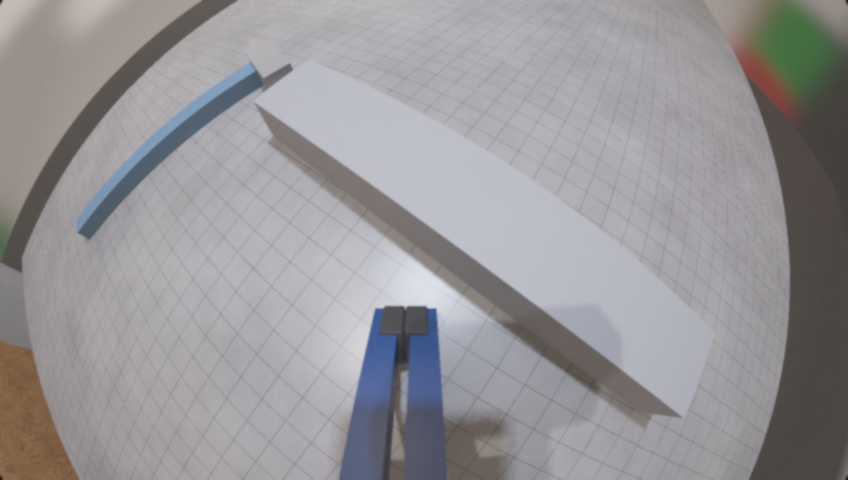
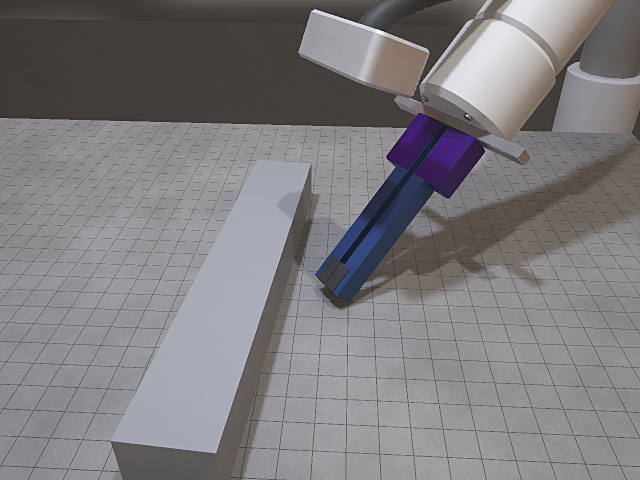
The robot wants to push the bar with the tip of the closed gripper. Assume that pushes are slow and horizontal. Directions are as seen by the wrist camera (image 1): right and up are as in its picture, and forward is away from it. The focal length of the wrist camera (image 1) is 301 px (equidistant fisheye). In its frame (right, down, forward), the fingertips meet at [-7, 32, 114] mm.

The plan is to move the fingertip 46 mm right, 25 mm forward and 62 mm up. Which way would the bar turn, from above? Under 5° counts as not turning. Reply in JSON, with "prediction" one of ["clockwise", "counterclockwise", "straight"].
{"prediction": "counterclockwise"}

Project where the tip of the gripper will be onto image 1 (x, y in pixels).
[505, 176]
